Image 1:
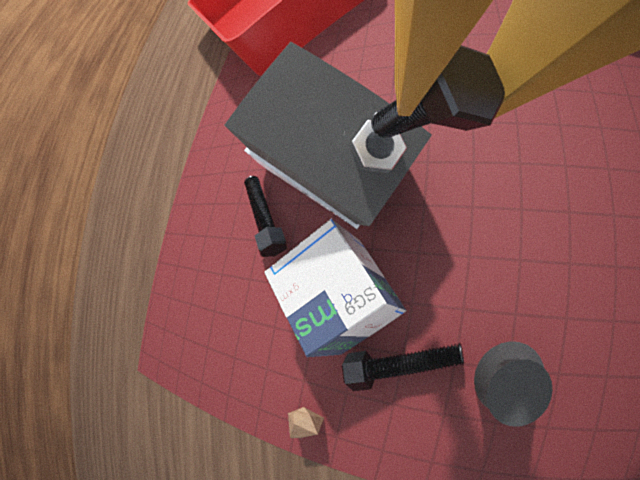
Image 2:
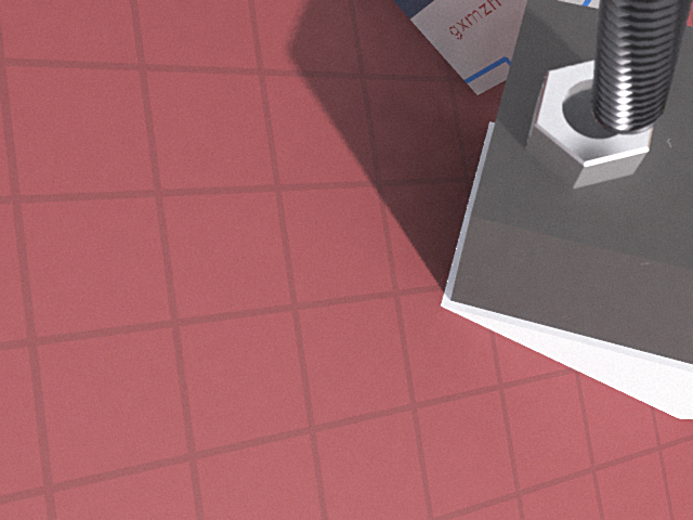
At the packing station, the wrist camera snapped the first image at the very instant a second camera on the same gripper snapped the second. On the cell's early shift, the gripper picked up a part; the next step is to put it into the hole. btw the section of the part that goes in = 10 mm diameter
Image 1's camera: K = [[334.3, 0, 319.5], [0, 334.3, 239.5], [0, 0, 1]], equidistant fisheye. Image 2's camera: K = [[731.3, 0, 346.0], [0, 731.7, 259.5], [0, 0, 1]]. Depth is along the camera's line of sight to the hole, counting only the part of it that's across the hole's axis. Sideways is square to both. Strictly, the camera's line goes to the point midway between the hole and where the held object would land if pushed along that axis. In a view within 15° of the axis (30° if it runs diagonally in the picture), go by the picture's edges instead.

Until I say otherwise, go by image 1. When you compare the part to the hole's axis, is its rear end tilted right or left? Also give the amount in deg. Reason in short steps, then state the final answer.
Leading end at (384, 124)
50 mm back along its center line: (470, 84)
If it were straight, that would be at (430, 55)
The difference has a component of 39.0 px right
At about 4.7 px/mm, that's 39.0 / 4.7 = 8.3 mm
Its rear end leans asin(8.3 / 50) = 10° that way, so its leading end points left
Final answer: 10° right

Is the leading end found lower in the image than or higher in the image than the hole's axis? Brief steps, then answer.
Leading end at (384, 124), hole at (380, 144)
Gap along the axis ≈ 8.5 mm
Pushed straight in, it lands at (380, 130)
Its miss has a component of 13.7 px toward the top of the picture
Scale that way ≈ 2.69 px/mm
Offset = 13.7 / 2.69 = 5.1 mm
Final answer: higher

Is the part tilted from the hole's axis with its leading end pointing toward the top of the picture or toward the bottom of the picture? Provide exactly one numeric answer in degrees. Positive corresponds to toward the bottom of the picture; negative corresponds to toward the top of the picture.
-6

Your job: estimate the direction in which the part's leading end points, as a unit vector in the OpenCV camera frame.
[-0.16, -0.16, 0.97]

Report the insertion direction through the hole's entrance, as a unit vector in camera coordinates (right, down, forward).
[0.00, -0.06, 1.00]

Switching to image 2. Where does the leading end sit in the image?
(627, 106)

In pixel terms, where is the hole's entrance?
(597, 108)

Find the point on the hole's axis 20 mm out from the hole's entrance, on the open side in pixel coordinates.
(637, 25)

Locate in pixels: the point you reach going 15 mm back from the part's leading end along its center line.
(638, 38)

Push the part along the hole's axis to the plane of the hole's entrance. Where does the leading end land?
(610, 136)
